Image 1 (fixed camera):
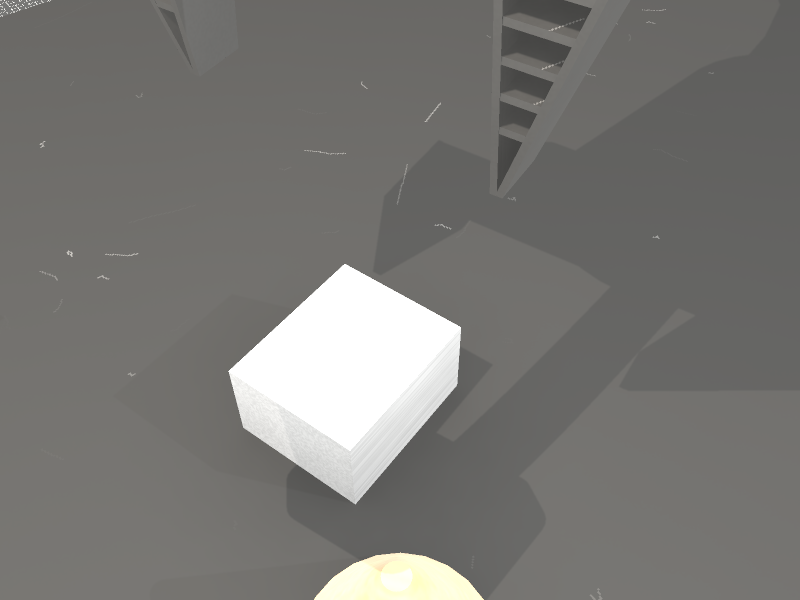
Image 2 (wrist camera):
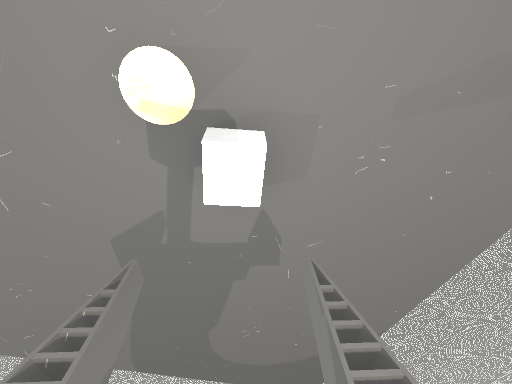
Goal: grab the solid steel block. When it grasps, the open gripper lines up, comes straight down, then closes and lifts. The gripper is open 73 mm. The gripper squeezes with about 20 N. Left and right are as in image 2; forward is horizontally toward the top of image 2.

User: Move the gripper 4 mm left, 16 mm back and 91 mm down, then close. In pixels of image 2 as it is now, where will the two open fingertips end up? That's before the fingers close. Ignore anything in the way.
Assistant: (182, 191) and (274, 191)

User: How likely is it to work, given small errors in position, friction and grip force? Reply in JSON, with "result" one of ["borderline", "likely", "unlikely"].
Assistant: {"result": "likely"}
